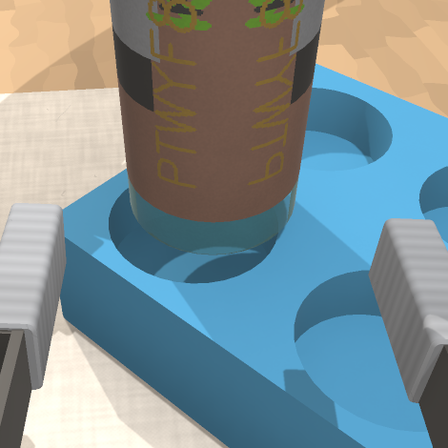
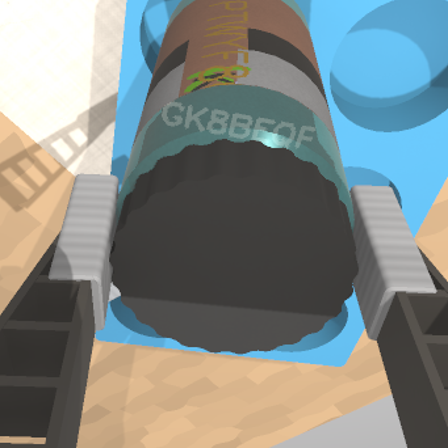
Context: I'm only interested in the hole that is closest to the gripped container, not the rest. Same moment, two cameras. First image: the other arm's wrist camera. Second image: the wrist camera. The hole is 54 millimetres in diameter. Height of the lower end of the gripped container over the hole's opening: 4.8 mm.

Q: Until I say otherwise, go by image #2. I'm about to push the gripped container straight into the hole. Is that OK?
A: Not yet. Swing the gripped container's rear end 4 deg right, pivoting on its leading end. Shift the gripped container 7.4 mm left and 3.1 mm closer to the camera. Then push it straight in.
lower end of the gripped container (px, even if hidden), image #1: (212, 198)
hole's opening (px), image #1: (193, 220)
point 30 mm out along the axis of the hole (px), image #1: (196, 143)
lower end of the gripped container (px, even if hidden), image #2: (236, 49)
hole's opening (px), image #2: (214, 38)
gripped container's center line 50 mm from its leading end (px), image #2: (234, 117)
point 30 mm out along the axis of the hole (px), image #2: (216, 74)
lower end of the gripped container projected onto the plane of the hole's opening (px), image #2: (235, 44)
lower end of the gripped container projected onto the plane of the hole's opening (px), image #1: (211, 209)
